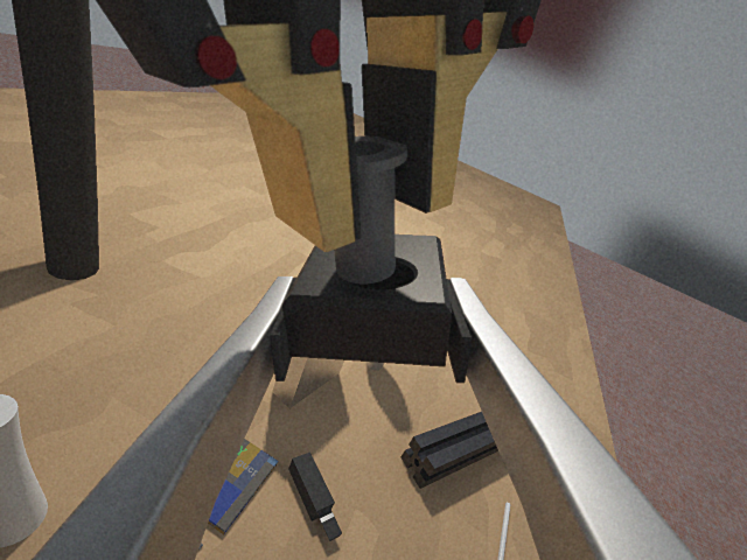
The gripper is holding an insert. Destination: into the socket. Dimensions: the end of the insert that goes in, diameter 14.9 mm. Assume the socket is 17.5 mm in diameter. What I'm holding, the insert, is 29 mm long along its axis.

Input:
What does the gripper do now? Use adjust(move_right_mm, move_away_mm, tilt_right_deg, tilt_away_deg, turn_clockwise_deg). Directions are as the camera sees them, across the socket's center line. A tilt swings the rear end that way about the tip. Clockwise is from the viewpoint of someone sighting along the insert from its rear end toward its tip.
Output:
adjust(3.6, -0.1, 3, 6, 0)
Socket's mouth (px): [379, 270]
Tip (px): [365, 267]
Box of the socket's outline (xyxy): [345, 256, 414, 287]
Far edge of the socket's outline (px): [379, 256]
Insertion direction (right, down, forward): [-0.01, 0.88, 0.47]
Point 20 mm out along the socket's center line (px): [381, 192]
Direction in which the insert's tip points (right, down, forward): [0.04, 0.83, 0.56]
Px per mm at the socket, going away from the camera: 1.8
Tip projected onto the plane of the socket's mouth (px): [365, 270]
